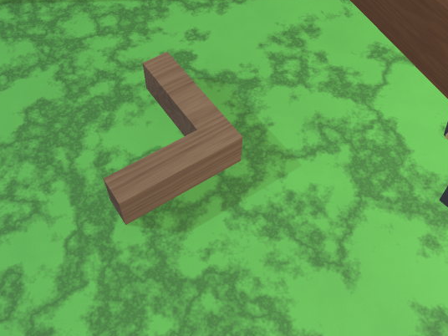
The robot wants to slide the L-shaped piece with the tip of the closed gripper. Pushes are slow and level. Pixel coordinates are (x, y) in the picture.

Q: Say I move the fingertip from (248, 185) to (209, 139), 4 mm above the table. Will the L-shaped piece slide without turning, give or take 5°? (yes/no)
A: no
